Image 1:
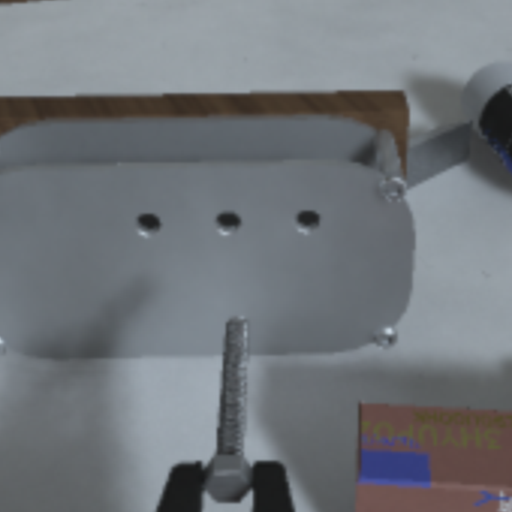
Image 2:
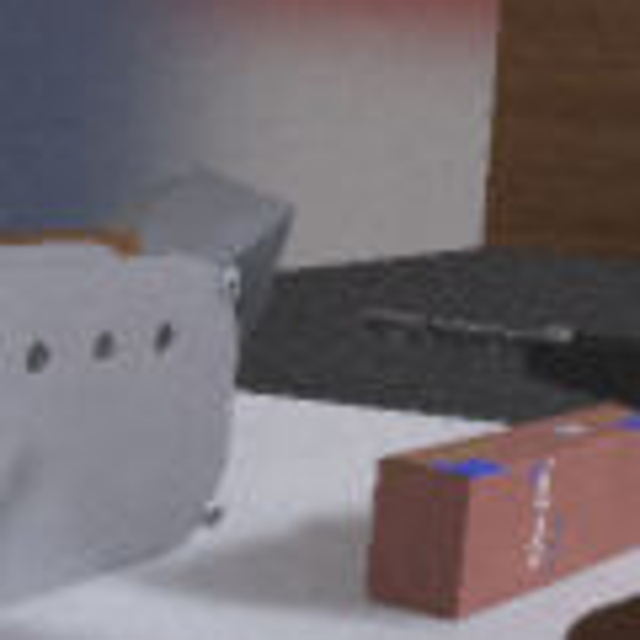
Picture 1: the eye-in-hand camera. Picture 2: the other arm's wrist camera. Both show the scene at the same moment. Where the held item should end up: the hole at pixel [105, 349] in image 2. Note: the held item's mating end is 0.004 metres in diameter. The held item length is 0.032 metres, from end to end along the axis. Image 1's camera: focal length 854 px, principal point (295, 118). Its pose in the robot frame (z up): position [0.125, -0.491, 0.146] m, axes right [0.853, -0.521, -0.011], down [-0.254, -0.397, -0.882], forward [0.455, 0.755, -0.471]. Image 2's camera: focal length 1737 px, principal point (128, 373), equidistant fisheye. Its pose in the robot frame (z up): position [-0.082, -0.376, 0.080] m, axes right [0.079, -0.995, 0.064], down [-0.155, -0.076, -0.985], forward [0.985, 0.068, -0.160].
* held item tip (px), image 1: (237, 324)
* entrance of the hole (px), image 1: (228, 223)
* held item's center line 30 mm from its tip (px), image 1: (228, 476)
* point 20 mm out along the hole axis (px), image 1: (222, 282)
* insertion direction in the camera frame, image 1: [-0.02, -0.47, 0.88]
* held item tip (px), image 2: (363, 322)
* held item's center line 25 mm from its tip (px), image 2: (519, 345)
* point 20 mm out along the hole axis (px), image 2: (211, 367)
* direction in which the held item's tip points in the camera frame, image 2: [-0.82, -0.14, 0.56]
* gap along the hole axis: 43 mm
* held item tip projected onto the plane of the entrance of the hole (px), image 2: (124, 287)
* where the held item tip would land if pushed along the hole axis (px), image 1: (246, 185)

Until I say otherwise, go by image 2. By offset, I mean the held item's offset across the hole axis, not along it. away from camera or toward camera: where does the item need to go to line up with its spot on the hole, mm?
toward camera, 3 mm

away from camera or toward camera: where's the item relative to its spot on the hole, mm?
away from camera, 3 mm

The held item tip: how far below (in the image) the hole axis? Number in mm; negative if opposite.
-10

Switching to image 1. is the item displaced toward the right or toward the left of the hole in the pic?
toward the right

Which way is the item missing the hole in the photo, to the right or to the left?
It's missing it to the right.

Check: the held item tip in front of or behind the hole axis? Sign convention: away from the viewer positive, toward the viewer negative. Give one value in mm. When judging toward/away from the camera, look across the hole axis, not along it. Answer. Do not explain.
-10

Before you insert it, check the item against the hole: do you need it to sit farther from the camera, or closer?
Farther

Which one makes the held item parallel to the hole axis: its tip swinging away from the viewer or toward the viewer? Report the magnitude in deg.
0°
